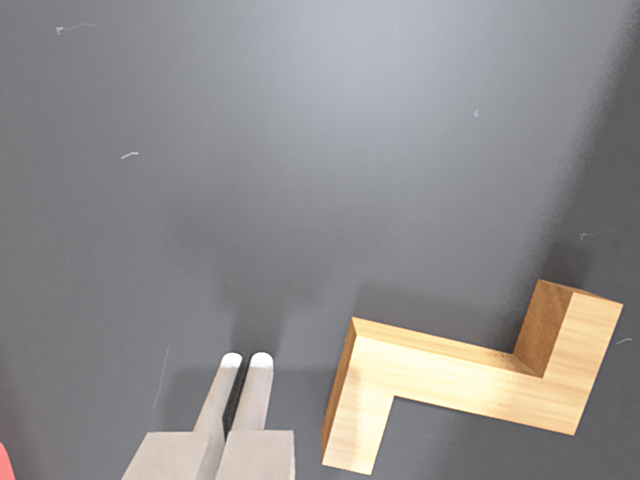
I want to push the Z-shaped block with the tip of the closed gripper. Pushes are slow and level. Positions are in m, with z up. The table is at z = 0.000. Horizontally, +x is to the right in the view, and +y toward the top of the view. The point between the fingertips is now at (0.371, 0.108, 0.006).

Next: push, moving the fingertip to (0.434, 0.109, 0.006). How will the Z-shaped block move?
It slides along with almost no turn.

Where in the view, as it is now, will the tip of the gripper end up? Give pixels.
(399, 361)

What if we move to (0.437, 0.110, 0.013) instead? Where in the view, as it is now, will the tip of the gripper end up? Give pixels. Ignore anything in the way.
(412, 368)

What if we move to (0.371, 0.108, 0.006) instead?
(247, 364)

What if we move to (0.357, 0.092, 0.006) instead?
(216, 401)
